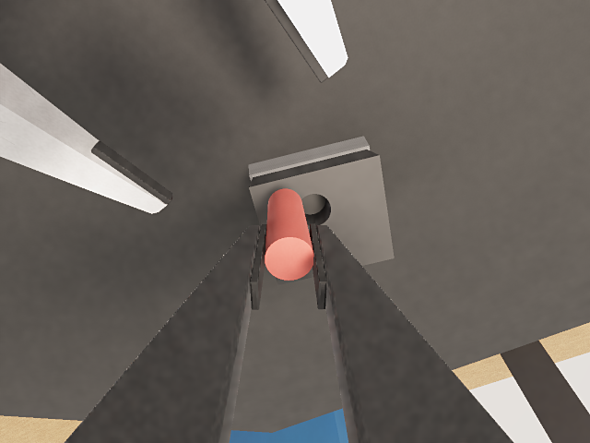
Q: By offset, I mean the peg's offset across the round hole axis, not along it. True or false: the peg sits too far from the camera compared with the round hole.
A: False
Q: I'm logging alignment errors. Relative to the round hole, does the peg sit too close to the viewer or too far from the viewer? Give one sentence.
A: It sits too close to the viewer.
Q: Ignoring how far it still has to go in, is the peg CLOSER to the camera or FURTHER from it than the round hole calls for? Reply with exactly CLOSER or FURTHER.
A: CLOSER
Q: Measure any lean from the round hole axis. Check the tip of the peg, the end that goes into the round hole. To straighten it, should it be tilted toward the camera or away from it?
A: Away from it
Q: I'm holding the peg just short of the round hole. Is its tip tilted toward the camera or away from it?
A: Toward the camera.
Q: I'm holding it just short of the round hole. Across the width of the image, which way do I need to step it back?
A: To the right.
